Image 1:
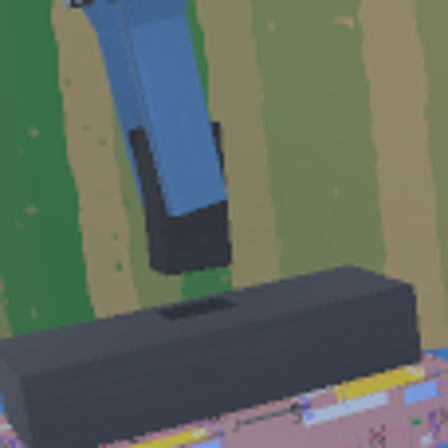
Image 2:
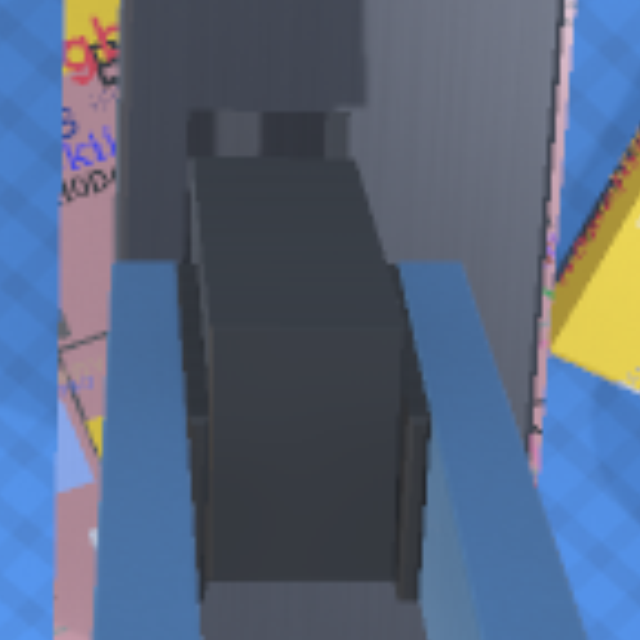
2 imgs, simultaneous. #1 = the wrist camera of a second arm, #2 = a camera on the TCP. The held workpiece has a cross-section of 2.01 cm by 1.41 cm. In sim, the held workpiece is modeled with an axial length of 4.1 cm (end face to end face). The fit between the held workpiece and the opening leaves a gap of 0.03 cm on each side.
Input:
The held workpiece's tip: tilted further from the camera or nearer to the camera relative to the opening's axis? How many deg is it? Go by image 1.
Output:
nearer, 1 degree

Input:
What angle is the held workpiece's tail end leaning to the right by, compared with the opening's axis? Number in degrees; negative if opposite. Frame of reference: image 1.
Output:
2
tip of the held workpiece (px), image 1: (191, 267)
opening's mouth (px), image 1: (196, 308)
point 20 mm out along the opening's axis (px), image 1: (187, 240)
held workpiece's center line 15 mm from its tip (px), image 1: (186, 215)
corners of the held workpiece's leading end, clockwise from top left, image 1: (150, 269), (214, 258), (233, 265), (166, 276)
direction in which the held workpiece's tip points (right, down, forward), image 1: [0.06, 0.99, 0.12]
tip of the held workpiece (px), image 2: (271, 266)
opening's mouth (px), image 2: (264, 218)
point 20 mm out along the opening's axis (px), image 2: (279, 304)
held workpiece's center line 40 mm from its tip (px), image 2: (304, 453)
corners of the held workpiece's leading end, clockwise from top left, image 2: (191, 156), (354, 156), (348, 374), (189, 373)
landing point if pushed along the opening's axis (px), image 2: (262, 216)
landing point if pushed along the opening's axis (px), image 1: (197, 308)

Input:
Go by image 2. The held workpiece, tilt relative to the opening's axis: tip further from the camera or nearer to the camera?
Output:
further

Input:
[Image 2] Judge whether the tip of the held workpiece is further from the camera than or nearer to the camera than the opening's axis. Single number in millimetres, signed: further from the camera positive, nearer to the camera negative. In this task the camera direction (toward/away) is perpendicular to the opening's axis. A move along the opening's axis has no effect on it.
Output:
-0.2
